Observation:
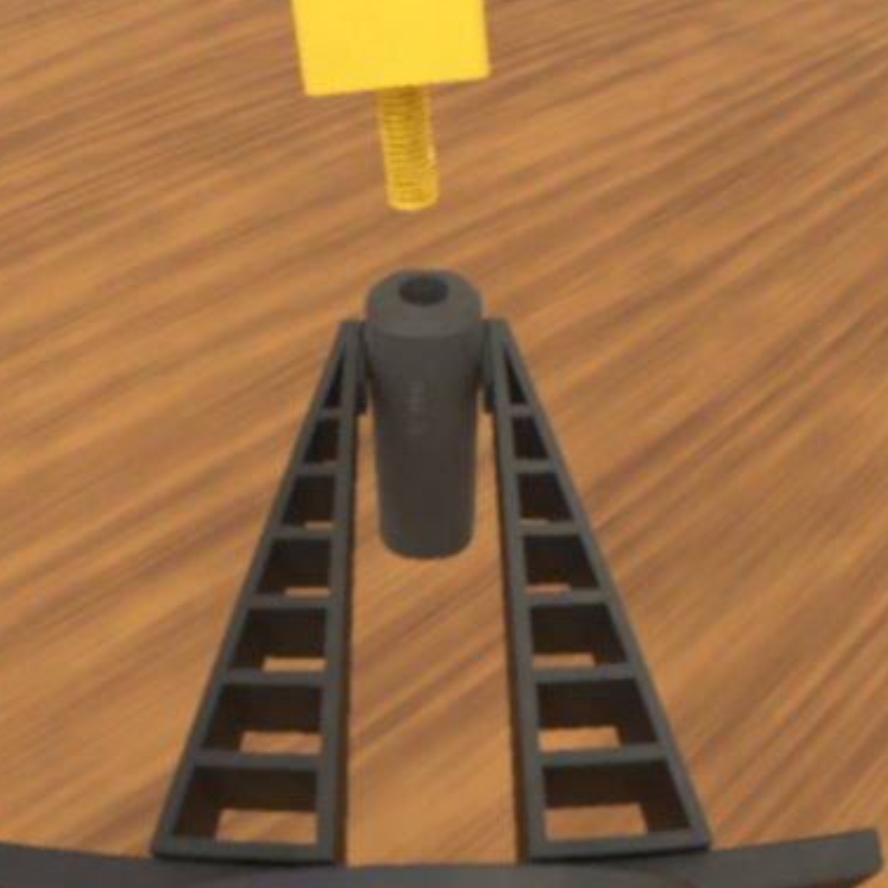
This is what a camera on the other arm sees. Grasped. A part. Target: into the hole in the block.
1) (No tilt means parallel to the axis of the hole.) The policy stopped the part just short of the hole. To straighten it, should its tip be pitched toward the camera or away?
Its tip should be pitched away from the camera.

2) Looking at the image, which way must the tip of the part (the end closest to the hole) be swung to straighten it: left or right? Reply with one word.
left

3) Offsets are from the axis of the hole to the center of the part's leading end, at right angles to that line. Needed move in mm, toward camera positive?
1.8 mm

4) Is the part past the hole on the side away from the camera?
Yes

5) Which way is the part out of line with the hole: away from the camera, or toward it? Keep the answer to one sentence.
It is out of line away from the camera.

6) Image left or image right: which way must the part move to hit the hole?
Image right

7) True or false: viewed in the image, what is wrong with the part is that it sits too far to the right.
False
